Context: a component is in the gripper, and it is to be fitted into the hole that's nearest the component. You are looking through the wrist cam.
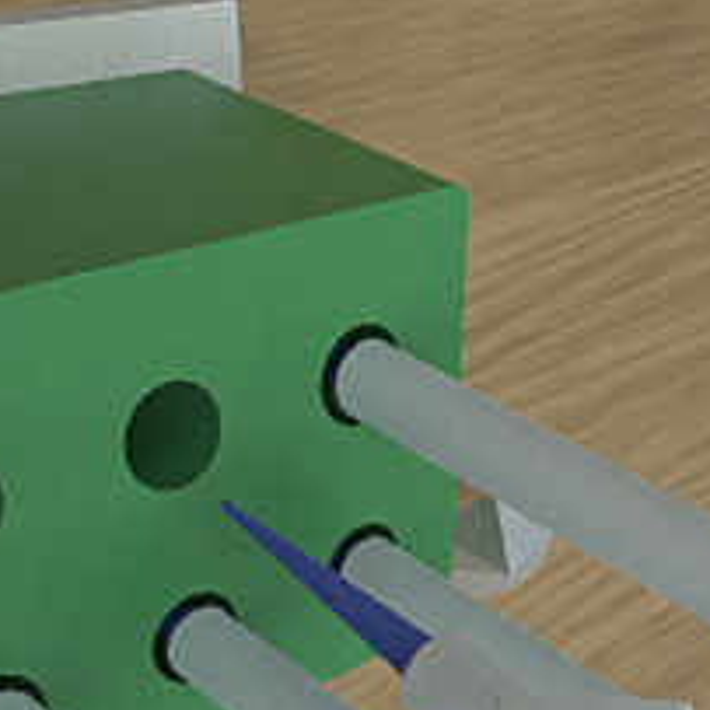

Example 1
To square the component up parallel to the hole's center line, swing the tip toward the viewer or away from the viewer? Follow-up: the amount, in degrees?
away, 3°
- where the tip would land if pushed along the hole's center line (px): (180, 474)
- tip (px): (224, 504)

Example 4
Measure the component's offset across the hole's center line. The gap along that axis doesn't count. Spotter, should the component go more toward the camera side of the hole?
Yes

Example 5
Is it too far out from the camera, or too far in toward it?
Too far out from the camera, 4 mm.
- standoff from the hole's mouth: 8 mm
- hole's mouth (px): (173, 436)

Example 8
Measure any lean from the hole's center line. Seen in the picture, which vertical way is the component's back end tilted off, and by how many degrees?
Down, 3°

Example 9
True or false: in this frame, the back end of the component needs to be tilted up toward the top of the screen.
True
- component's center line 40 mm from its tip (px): (464, 694)
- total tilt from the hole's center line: 5°
